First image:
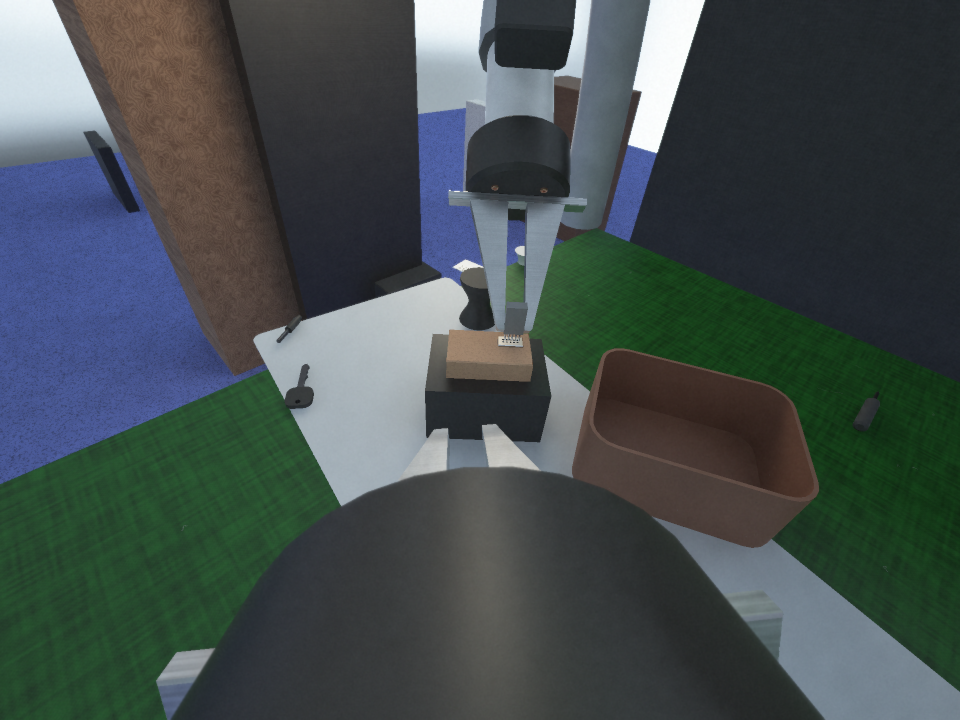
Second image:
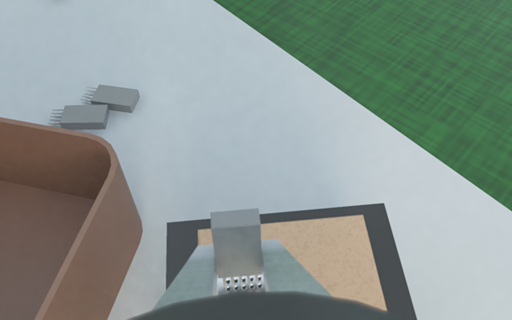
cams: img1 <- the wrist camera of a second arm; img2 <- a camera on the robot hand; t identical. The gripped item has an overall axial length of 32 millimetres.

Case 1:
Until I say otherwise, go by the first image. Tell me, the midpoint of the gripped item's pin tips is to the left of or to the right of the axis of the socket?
right
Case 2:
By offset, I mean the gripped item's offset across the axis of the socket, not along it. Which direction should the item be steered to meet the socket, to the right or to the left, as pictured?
It should be steered to the left.
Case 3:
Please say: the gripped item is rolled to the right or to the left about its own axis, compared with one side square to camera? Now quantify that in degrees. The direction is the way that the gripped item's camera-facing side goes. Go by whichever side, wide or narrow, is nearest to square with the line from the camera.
right, 9°
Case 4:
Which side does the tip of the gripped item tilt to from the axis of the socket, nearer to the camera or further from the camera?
further
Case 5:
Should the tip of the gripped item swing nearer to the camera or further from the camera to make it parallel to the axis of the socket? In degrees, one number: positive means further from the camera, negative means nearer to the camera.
-8
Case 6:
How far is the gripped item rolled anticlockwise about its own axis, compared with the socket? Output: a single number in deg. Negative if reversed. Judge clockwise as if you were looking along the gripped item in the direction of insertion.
0
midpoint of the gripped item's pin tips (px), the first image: x=511, y=338
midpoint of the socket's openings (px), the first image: x=510, y=341
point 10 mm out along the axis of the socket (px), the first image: x=511, y=329
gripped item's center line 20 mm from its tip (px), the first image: x=515, y=318
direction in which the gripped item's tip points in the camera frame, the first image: [-0.05, 0.66, 0.75]
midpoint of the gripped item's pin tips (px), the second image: x=240, y=281
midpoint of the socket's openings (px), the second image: x=243, y=283
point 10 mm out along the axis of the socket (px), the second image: x=242, y=270
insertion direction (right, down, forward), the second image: [0.02, 0.61, 0.79]
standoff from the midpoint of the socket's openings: 2.0 mm
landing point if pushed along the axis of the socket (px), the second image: x=241, y=283
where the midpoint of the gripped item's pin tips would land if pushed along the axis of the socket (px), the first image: x=511, y=341
